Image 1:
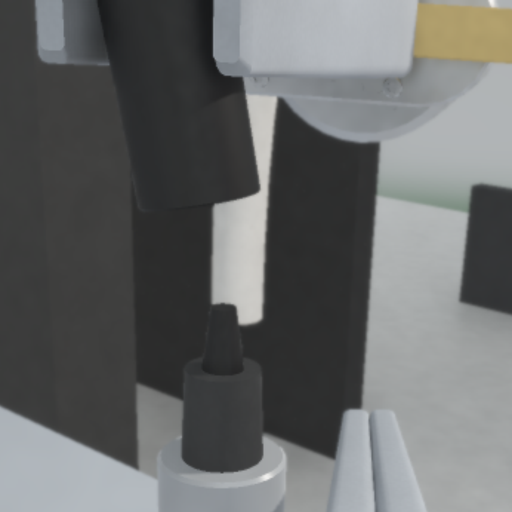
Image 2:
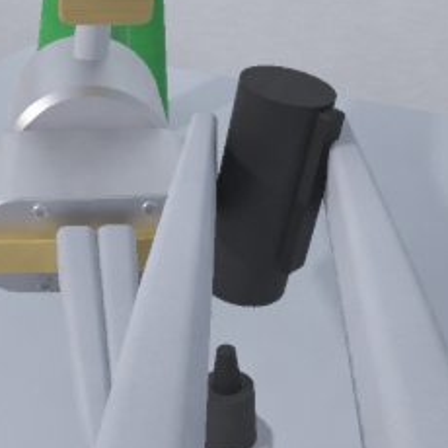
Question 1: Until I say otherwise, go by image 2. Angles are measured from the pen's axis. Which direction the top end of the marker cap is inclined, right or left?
It is inclined to the right.

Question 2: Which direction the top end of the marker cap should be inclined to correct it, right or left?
It should be inclined to the left.

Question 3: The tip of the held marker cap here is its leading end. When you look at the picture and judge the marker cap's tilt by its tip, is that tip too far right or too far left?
The tip is too far left.

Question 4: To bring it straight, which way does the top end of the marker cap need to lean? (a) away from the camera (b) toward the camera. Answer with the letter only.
a

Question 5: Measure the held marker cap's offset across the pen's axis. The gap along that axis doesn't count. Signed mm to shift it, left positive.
3.1 mm

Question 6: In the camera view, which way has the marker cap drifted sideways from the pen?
To the right

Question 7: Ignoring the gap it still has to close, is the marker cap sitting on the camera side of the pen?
No
